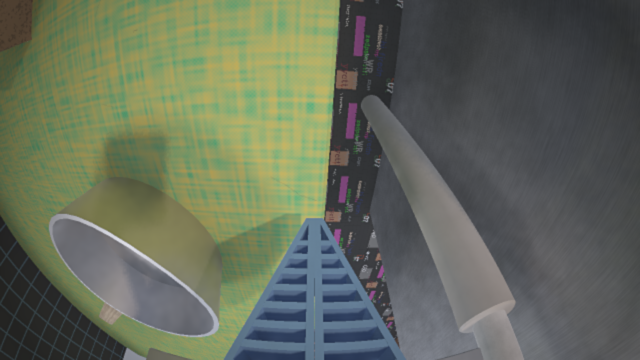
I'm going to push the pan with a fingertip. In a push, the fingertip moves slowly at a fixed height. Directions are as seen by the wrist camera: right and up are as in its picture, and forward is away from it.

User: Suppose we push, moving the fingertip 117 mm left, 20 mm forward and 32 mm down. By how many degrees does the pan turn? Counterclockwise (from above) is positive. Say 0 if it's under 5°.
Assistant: 0

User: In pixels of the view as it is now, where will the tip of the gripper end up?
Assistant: [158, 256]

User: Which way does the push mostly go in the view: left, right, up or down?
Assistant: left
